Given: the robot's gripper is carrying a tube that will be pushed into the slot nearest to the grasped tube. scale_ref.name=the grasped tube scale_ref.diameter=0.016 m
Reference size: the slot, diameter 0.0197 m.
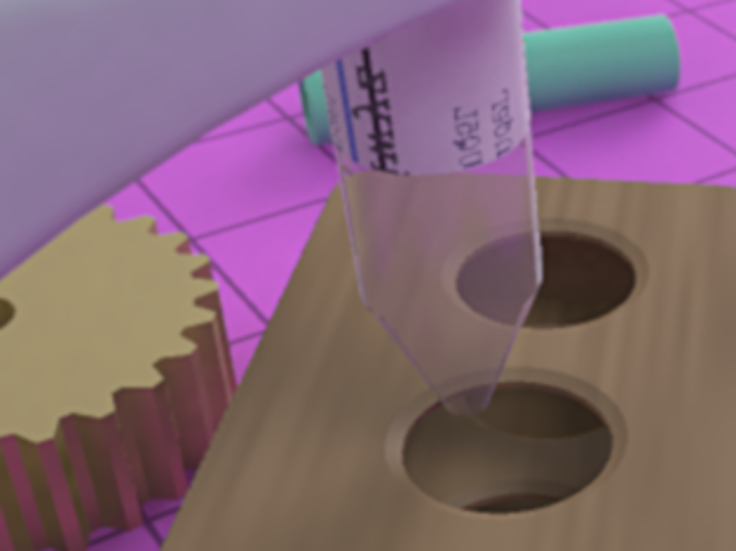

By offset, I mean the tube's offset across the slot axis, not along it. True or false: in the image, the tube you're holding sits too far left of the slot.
True
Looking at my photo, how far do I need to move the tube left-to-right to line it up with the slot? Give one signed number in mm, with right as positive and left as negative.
+3.6 mm
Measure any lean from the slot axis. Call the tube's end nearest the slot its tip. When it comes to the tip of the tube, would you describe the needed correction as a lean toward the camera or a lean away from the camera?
Toward
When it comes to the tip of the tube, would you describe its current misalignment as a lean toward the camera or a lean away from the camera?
Away
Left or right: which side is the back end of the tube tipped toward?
Left
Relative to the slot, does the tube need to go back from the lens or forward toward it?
Forward toward the lens, 3.4 mm.
